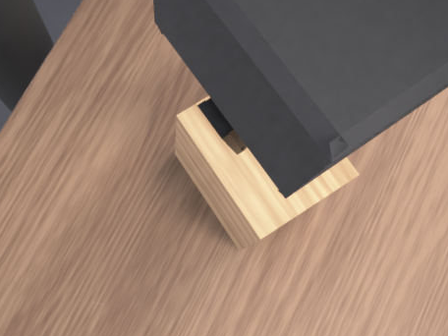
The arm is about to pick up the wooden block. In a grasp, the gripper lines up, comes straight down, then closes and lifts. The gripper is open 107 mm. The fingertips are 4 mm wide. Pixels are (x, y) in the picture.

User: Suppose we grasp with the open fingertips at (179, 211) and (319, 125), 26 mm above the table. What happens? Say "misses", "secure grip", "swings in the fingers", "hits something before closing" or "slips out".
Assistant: secure grip
